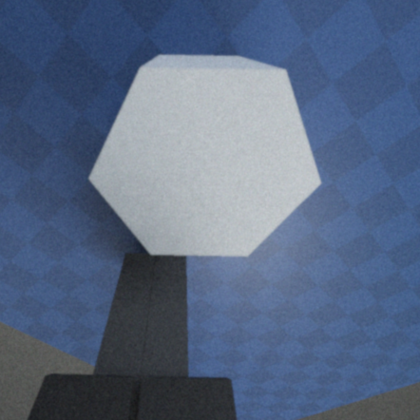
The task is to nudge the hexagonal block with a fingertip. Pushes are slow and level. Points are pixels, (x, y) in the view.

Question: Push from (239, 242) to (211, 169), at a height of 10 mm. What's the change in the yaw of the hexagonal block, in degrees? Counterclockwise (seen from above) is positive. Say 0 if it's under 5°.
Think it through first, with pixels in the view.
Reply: In the view, it goes mostly up.
The center of mass is at (199, 145). Projected to the push's height, it's at (197, 132).
The push's line passes through the center of mass.
Pushing up, through the center of mass, slides it with almost no turn.
Answer: 0
